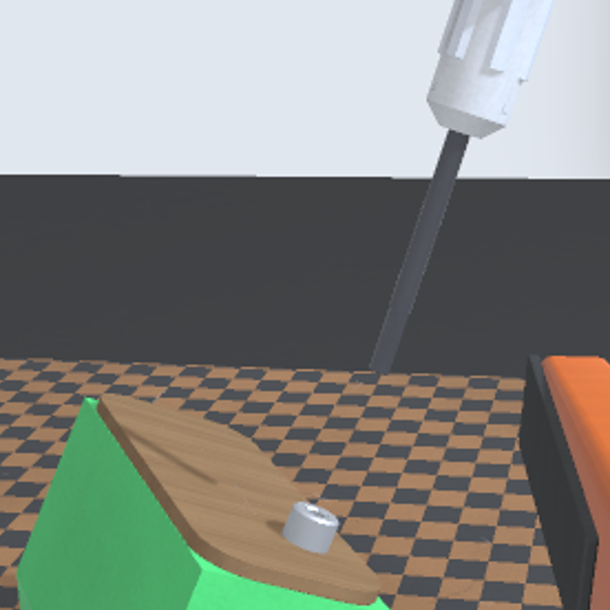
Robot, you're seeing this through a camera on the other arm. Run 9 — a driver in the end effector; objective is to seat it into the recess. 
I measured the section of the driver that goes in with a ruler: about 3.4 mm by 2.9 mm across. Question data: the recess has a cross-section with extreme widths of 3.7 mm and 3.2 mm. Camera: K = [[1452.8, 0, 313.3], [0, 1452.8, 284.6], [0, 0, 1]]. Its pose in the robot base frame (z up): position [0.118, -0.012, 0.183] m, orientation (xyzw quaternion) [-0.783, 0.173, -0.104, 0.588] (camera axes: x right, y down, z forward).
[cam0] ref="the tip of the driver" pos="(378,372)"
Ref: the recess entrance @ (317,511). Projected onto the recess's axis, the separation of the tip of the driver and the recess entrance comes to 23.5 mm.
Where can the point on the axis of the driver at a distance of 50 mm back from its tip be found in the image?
(486,53)
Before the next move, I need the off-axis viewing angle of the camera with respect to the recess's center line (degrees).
75.6°
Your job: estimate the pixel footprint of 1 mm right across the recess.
6.6
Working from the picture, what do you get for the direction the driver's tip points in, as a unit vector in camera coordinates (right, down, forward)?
[-0.31, 0.94, 0.14]
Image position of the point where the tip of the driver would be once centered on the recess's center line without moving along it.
(375,371)
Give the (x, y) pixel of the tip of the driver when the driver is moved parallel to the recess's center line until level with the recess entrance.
(319,512)
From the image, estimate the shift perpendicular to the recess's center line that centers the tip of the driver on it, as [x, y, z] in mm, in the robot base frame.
[-0.4, 0.0, 0.2]
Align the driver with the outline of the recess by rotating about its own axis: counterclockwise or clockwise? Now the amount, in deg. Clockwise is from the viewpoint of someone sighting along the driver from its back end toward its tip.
Can't tell exactly from this view: somewhere between 40.0° clockwise and 6.0° counterclockwise. I'd look again from closer, or from another side.
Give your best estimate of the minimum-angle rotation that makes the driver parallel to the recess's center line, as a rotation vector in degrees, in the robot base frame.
[0, 4, 0]
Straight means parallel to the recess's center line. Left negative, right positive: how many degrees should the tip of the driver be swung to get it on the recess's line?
-3.7°
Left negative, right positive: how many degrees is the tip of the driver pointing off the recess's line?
3.7°
